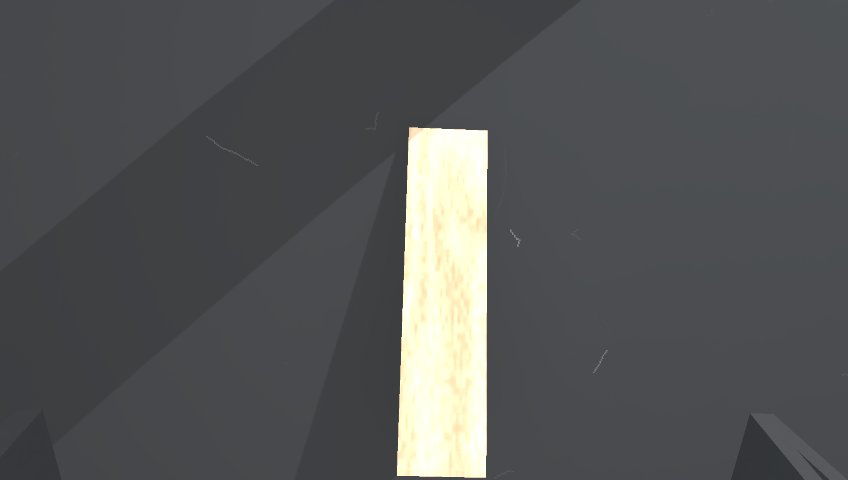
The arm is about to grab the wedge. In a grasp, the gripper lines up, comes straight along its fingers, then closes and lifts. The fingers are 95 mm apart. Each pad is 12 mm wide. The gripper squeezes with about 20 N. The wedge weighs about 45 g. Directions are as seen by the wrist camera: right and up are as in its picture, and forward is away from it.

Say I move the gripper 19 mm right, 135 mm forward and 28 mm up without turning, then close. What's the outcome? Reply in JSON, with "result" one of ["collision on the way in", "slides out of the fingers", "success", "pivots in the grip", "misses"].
{"result": "success"}
